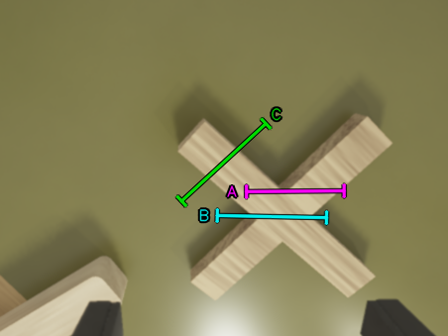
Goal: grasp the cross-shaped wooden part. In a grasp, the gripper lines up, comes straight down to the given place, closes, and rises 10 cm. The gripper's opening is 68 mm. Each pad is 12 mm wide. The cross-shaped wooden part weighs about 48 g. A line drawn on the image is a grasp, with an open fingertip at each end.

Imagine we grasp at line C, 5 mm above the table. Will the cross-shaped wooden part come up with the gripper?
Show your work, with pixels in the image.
Open fingertips: (181, 201) and (265, 123)
Way in: clear.
The fingers overlap it by 9 mm from their tips.
Width at the pads: 22 mm
Once gripped, the pads press on it head-on.
Weight: about 48 g
Center of mass: (280, 213), 49 mm horizontally from the middle of where it's gripped
The pads can hold that.
Answer: Yes.
